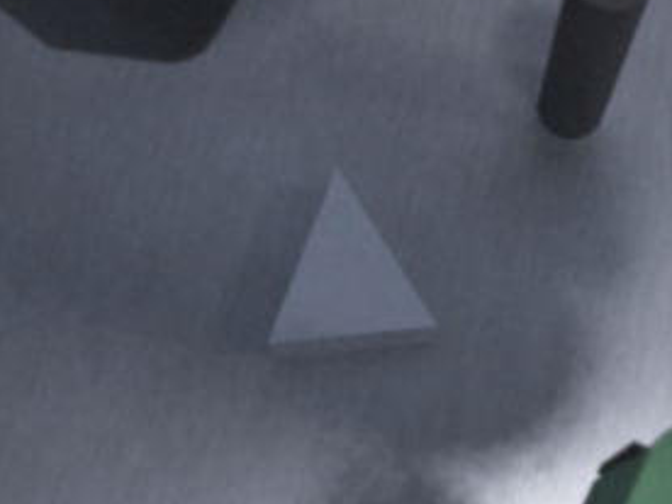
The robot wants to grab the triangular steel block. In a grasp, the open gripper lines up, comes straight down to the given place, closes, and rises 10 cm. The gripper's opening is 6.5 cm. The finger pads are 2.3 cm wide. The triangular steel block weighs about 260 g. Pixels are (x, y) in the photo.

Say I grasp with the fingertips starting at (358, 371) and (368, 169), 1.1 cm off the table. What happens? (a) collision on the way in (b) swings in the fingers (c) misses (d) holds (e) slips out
d
